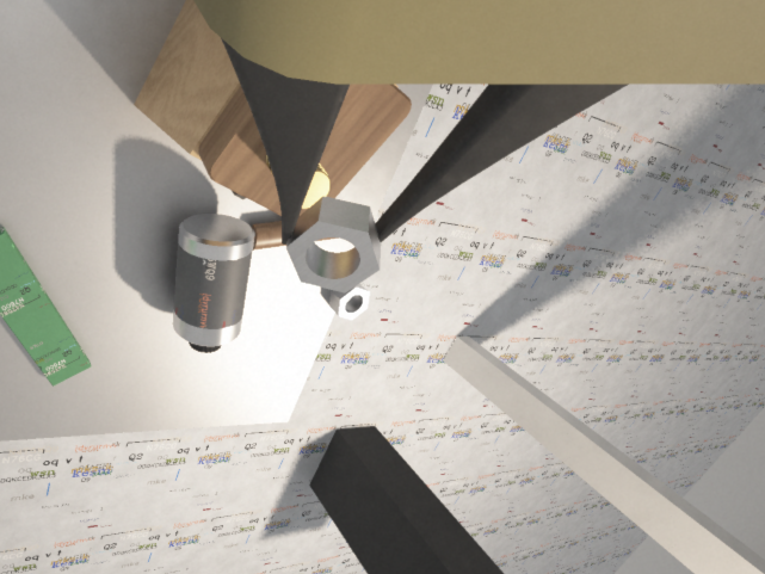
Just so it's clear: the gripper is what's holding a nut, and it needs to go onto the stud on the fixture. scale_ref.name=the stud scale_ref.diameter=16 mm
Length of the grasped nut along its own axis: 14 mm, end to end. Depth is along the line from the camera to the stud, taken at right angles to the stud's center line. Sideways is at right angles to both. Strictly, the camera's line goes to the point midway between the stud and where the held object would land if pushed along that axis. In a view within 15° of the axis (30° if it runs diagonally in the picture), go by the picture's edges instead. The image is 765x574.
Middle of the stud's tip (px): (309, 190)
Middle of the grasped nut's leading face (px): (336, 232)
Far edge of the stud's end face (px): (318, 203)
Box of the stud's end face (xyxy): [290, 171, 329, 208]
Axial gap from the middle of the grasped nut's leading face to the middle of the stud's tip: 18.3 mm
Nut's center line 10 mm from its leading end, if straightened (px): (349, 251)
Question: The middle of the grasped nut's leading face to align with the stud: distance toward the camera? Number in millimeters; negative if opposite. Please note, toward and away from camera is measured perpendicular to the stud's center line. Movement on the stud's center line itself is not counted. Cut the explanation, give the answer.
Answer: 5.5
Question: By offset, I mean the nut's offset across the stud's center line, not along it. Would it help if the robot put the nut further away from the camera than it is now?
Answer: No
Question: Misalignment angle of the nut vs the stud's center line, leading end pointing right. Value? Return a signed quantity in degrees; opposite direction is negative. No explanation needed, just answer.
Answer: 24
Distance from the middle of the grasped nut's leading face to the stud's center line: 5.5 mm
